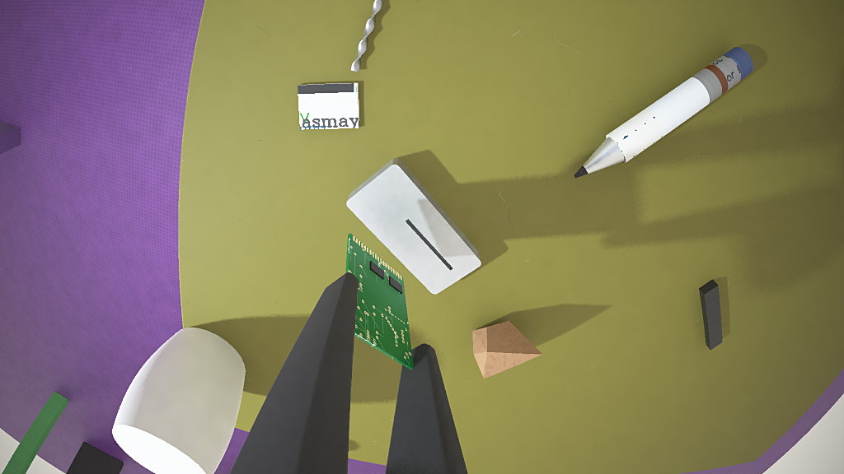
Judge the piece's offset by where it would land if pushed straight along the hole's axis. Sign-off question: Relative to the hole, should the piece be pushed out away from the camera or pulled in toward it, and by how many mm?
Out away from the camera, 2.4 mm
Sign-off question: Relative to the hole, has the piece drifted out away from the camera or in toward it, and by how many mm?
In toward the camera, 2.4 mm
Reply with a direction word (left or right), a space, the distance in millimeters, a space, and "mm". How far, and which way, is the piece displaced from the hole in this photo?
left 28.4 mm
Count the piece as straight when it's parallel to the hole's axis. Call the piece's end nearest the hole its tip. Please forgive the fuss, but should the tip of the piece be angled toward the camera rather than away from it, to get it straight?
No
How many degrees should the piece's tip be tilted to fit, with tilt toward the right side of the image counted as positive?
7°
